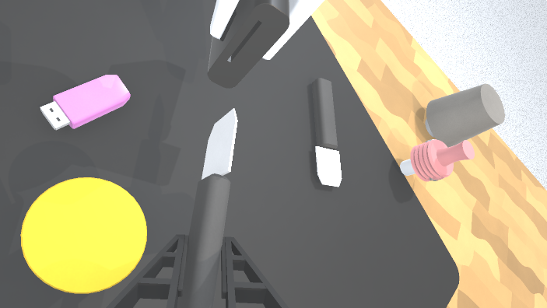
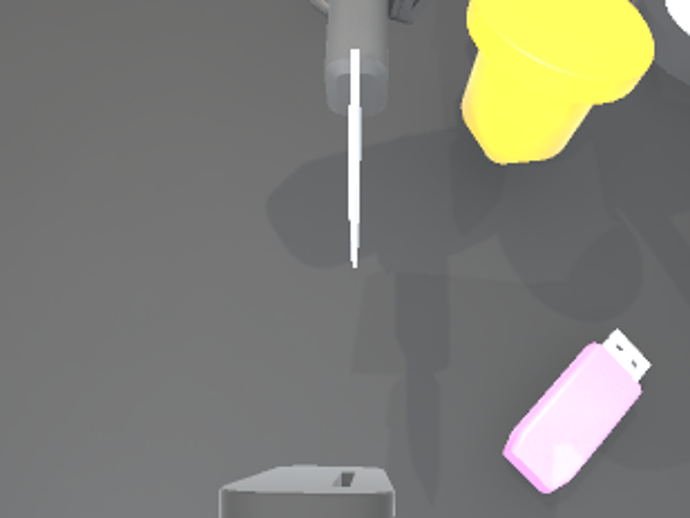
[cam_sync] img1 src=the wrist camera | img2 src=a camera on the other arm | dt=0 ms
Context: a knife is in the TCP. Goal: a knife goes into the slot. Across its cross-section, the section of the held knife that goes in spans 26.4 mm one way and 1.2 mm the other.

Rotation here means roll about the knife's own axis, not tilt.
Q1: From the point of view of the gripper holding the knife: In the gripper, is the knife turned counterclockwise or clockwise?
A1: Clockwise
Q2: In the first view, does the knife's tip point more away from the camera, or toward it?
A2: Away
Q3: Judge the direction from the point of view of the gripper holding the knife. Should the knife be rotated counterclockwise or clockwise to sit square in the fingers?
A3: Counterclockwise
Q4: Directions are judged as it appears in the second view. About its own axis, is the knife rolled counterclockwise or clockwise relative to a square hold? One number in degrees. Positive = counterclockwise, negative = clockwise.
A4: 26.8
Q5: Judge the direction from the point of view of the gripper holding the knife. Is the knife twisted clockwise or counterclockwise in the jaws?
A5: Clockwise
